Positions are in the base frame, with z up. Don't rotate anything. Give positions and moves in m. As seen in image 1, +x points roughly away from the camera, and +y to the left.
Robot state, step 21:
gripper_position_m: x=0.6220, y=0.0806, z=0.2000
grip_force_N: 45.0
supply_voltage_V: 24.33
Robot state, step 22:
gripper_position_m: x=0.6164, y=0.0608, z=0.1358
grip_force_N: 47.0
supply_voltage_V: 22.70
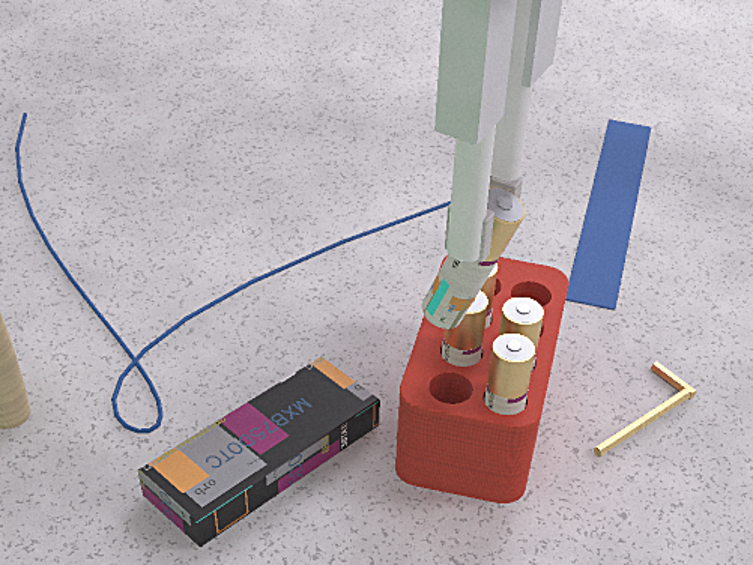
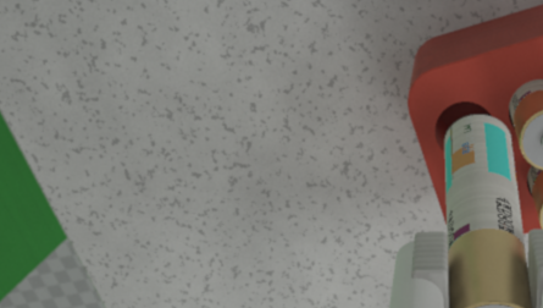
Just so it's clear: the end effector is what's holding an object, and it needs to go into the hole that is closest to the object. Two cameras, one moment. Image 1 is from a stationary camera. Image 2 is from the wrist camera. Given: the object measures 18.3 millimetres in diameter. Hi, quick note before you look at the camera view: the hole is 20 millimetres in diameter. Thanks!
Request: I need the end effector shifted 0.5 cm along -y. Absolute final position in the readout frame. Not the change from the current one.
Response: x=0.6164, y=0.0558, z=0.1358
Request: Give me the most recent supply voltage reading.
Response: 22.70 V
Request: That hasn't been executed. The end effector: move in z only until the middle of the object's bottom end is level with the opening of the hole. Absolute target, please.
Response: x=0.6164, y=0.0608, z=0.0978
